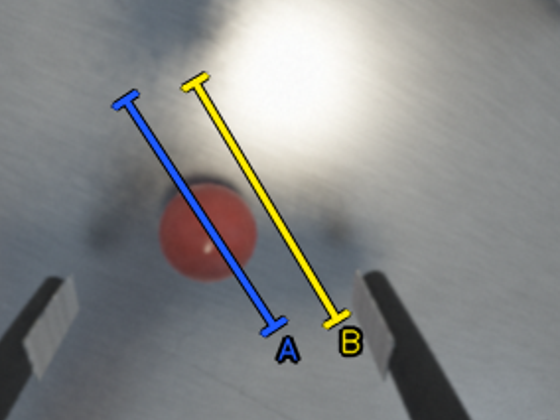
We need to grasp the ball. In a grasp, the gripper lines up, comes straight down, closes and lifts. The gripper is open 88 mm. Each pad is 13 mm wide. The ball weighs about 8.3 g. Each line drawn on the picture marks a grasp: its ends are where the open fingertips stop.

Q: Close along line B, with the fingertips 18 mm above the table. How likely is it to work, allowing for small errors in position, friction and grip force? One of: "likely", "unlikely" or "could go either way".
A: unlikely
